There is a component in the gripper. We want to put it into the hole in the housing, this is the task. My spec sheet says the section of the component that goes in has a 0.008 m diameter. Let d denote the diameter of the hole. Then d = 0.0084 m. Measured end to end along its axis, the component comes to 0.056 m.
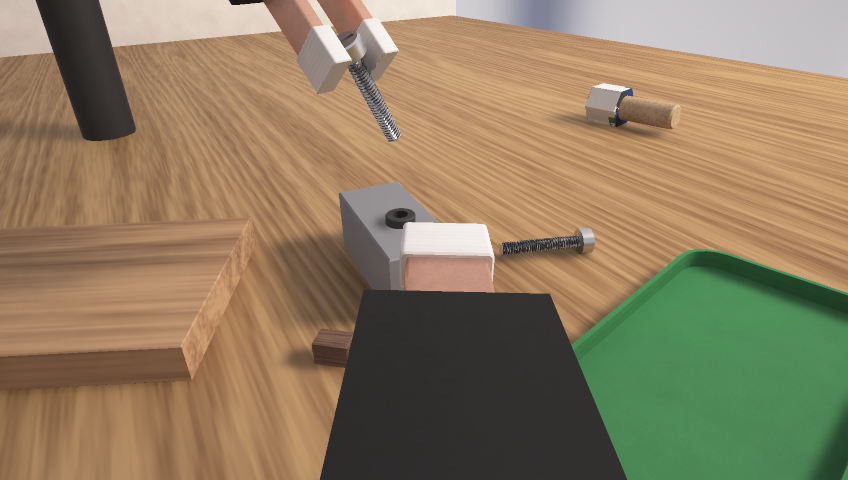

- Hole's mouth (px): [400, 214]
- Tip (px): [394, 137]
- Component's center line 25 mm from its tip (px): [373, 98]
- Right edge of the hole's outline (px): [408, 213]
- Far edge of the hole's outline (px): [400, 210]
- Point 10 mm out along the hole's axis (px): [399, 197]
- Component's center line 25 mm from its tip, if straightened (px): [391, 86]
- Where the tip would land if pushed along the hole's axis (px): [398, 210]

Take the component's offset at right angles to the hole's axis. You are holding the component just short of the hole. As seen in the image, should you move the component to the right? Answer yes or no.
Yes

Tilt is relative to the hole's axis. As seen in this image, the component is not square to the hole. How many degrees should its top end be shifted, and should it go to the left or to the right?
20.4 degrees, to the right

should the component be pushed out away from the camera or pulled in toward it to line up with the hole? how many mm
pulled in toward the camera, 4.6 mm

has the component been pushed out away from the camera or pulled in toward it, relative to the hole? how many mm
pushed out away from the camera, 4.6 mm

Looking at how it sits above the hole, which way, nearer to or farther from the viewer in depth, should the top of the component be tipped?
Away from the viewer

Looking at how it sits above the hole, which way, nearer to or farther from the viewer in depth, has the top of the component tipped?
Toward the viewer
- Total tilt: 28.7°
